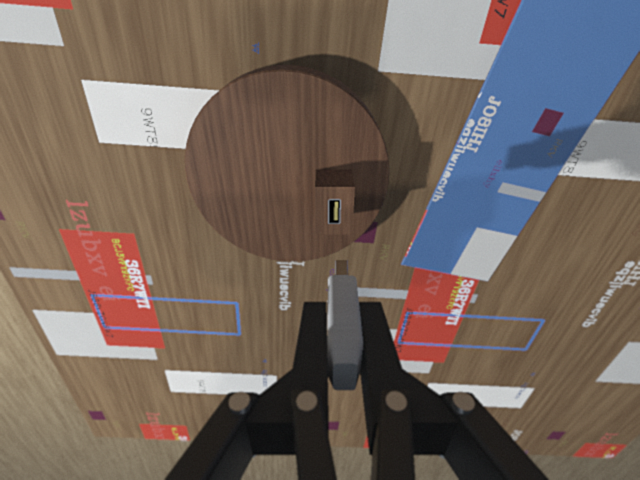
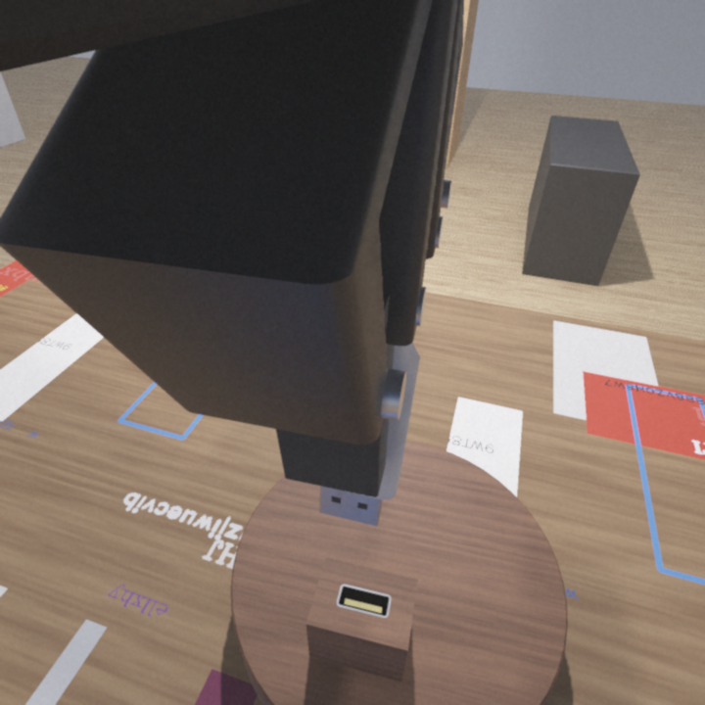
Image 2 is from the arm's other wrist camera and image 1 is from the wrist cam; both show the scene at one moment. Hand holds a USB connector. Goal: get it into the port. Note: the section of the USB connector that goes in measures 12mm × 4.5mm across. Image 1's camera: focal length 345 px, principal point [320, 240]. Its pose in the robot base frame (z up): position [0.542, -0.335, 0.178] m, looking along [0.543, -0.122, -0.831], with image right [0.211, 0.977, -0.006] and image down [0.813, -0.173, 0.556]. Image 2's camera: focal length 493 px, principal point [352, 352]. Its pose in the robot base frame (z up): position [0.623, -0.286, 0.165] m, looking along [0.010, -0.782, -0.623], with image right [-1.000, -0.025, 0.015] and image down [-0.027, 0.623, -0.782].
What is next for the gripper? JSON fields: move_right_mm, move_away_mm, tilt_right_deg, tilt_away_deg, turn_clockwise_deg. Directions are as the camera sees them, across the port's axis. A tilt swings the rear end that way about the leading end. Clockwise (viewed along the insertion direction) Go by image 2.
{"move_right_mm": 3.9, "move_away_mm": 0.7, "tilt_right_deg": -2, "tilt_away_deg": -1, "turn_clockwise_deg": 0}
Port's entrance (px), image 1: [334, 211]
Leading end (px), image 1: [340, 272]
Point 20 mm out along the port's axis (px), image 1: [335, 235]
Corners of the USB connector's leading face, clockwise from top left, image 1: [335, 259], [347, 259], [346, 285], [334, 284]
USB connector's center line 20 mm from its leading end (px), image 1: [342, 309]
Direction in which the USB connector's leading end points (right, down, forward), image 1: [0.03, -0.53, 0.85]
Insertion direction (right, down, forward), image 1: [0.01, -0.56, 0.83]
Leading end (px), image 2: [350, 510]
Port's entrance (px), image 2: [363, 600]
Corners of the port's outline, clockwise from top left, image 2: [342, 585], [389, 597], [386, 616], [337, 604]
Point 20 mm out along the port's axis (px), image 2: [366, 560]
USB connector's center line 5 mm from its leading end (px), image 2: [351, 495]
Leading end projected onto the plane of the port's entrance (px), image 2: [348, 602]
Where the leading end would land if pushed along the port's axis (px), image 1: [337, 218]
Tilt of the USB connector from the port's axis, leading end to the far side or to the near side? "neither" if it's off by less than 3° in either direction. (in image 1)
neither
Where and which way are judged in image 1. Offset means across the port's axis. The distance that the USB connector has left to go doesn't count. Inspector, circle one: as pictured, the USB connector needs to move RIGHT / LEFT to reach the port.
Left
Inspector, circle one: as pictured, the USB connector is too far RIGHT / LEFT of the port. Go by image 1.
Right
